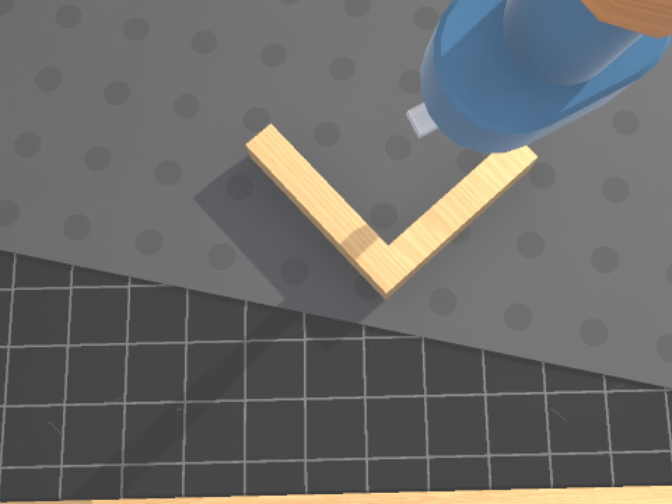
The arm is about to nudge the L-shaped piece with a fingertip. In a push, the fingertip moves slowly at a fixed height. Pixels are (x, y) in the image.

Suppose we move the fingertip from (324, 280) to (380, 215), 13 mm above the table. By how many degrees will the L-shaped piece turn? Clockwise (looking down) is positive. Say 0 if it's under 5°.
0
